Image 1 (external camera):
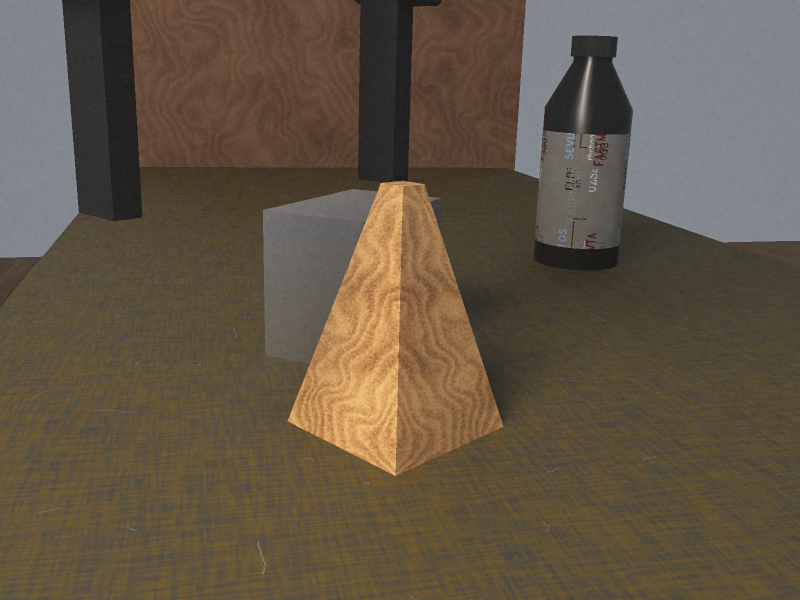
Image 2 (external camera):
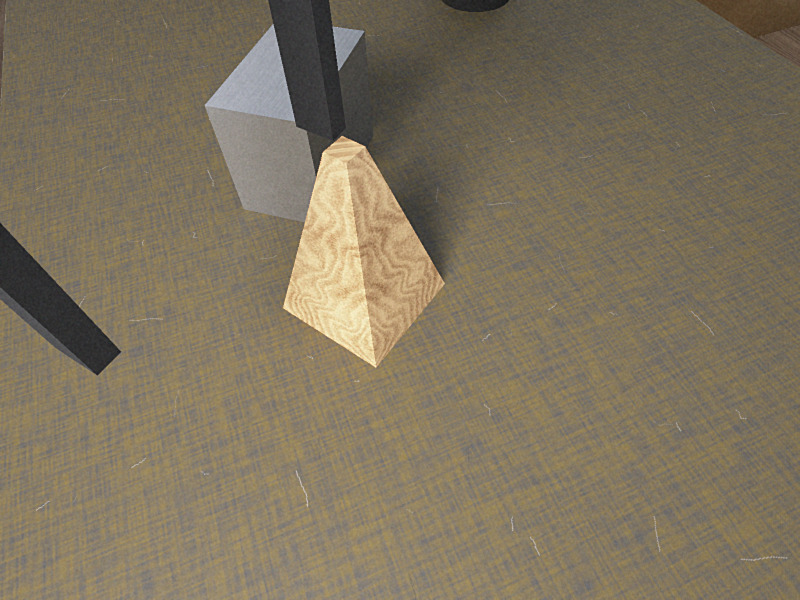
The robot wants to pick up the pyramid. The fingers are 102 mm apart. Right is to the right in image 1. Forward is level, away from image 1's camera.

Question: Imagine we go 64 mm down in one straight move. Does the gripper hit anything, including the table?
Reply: Yes
